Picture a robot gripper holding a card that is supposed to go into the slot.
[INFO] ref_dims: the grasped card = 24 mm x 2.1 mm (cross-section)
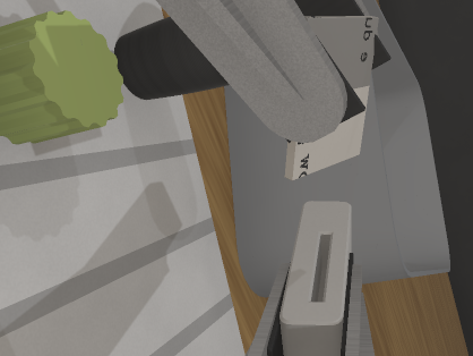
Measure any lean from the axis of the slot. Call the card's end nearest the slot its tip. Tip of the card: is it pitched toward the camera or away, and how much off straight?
Toward, 9°
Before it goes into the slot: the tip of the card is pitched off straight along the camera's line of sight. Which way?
Toward the lens
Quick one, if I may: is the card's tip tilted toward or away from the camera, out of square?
Toward
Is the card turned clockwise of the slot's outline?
Yes.
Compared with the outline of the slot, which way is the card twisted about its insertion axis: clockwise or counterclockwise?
It's twisted clockwise.
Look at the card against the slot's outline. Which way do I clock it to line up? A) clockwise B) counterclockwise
B
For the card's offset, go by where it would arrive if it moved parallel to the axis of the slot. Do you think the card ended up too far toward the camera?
Yes
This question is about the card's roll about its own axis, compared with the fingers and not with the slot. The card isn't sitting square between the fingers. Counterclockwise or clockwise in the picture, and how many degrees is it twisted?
Clockwise, 22°
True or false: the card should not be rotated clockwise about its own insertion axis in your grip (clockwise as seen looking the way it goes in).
True
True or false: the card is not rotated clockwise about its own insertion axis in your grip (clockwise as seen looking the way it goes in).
False
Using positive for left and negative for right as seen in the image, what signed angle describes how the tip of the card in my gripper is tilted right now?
8°
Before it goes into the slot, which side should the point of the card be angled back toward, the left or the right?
It should be angled back toward the right.
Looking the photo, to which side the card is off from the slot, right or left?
Right
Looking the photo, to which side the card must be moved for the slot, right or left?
Left
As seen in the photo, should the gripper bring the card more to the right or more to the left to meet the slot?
It should bring it more to the left.
